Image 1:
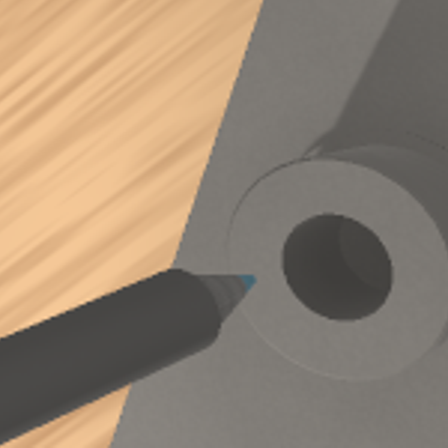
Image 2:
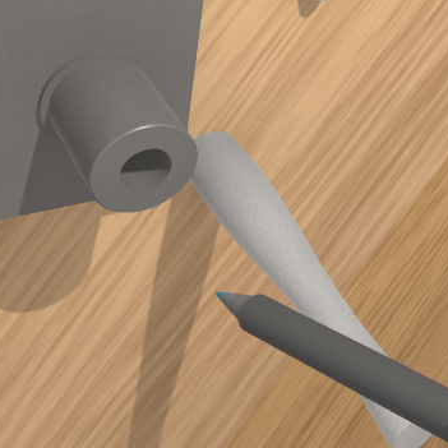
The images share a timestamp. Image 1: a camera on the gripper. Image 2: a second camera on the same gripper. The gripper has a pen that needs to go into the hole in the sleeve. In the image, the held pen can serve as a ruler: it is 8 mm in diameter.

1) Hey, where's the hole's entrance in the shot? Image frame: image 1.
(336, 267)

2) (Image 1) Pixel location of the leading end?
(252, 279)

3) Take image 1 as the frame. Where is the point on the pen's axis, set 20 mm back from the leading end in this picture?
(133, 332)

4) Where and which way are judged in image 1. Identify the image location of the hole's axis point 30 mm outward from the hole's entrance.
(273, 294)

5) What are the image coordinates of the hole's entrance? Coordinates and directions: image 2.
(146, 170)

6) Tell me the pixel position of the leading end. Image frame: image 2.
(217, 293)

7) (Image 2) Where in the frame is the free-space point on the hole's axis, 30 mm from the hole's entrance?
(196, 247)

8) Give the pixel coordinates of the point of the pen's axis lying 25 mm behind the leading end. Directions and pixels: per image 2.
(299, 336)

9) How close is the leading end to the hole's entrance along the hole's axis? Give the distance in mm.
41.8 mm

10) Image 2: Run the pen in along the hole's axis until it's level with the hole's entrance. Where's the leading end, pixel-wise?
(145, 180)

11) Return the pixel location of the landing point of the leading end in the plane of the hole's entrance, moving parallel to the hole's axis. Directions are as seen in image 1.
(344, 243)

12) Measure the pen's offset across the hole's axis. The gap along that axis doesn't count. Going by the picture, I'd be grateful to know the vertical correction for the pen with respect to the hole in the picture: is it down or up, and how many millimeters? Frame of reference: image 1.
Down, 2.9 mm

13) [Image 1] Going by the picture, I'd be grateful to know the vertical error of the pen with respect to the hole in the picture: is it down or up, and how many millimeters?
Up, 2.9 mm

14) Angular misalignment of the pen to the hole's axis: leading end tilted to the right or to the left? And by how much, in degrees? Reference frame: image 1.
19.0° right

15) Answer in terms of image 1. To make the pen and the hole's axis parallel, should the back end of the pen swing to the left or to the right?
right

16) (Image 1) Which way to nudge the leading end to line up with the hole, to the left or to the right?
left

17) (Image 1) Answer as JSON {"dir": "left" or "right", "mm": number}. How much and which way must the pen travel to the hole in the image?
{"dir": "left", "mm": 1.1}

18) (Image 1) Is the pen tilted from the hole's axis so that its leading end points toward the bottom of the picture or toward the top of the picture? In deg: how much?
10.0° up

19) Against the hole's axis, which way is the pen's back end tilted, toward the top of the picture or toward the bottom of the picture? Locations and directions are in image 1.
down

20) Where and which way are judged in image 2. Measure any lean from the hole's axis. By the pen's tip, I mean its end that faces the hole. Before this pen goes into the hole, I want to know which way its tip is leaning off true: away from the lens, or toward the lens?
Away from the lens
